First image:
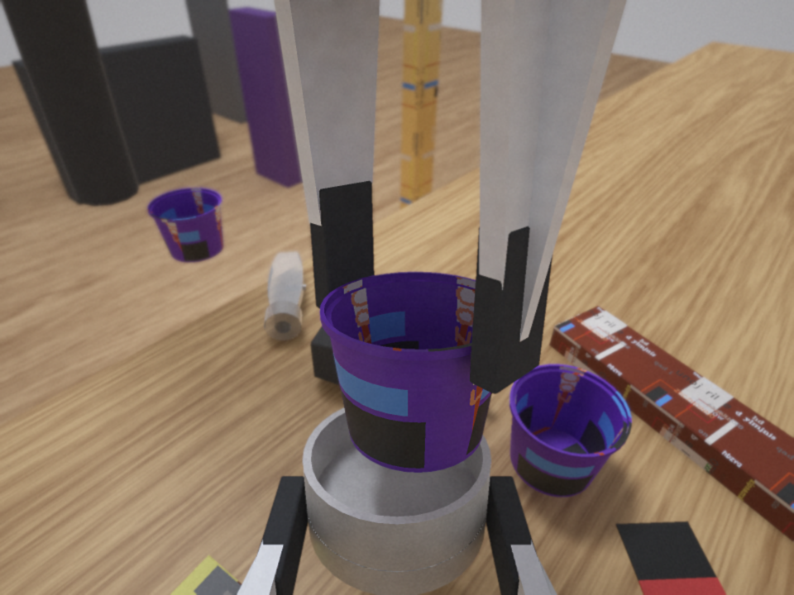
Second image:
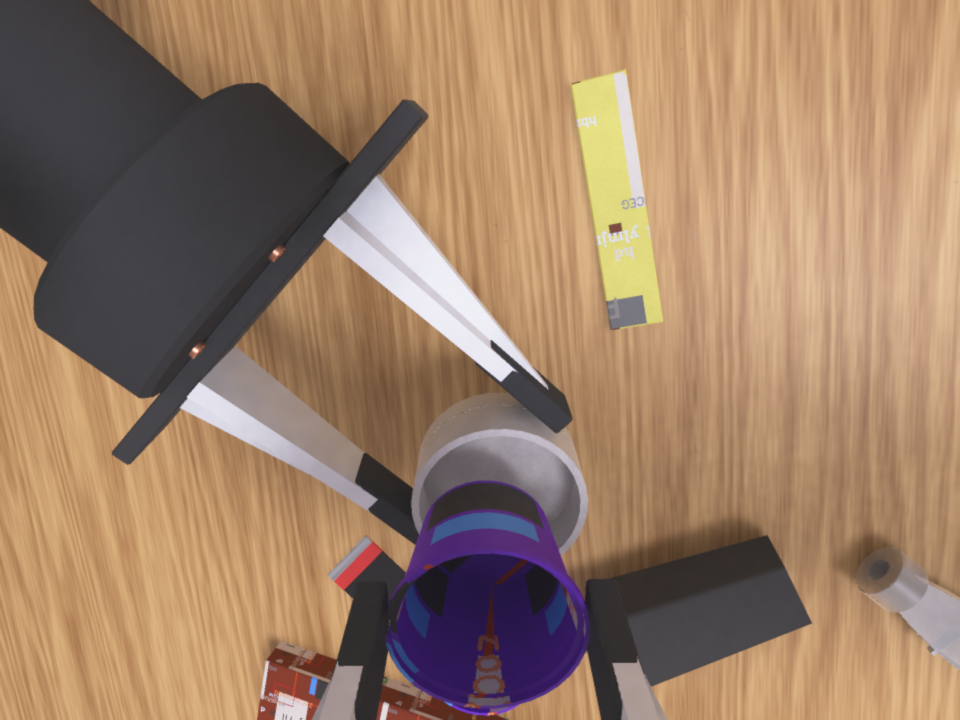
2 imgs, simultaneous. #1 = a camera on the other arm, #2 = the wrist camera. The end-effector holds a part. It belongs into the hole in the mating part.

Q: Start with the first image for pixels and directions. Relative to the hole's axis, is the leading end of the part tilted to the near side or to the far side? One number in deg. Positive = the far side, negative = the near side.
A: 0.3

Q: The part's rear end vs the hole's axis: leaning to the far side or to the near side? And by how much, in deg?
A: near side, 0.3 degrees

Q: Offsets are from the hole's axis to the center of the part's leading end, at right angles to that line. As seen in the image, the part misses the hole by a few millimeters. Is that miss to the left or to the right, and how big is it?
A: To the right, 5 mm

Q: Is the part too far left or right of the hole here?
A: right
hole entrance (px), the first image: [397, 449]
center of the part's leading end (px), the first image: [415, 425]
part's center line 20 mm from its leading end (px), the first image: [416, 359]
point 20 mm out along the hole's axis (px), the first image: [397, 387]
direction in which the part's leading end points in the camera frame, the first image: [0.01, 0.92, 0.39]
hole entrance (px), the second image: [499, 507]
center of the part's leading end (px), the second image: [485, 535]
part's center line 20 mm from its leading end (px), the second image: [486, 586]
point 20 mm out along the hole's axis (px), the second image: [501, 553]
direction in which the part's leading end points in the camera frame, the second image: [0.00, -0.36, 0.93]
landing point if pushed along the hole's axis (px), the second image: [485, 515]
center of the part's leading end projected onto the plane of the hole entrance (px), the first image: [415, 451]
